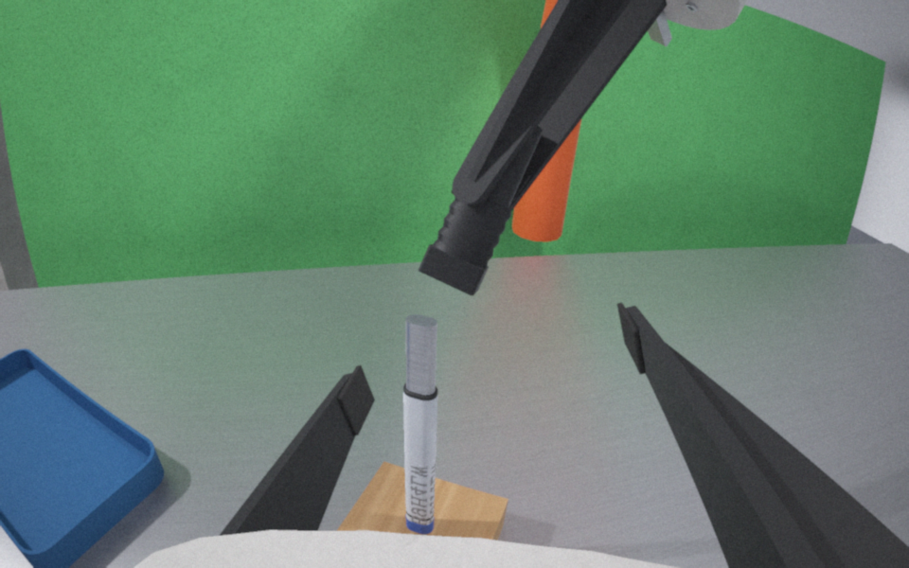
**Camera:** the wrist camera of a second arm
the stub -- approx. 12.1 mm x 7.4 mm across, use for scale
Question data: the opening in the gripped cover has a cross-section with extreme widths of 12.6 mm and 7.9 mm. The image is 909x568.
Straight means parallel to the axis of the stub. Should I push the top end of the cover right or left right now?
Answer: Left
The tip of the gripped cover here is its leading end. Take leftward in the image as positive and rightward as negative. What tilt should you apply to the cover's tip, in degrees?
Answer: -21°
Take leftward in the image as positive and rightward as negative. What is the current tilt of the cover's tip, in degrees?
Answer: 21°
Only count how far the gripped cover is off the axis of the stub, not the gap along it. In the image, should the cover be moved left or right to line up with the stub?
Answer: Left
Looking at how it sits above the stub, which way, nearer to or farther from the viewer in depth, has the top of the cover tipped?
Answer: Away from the viewer
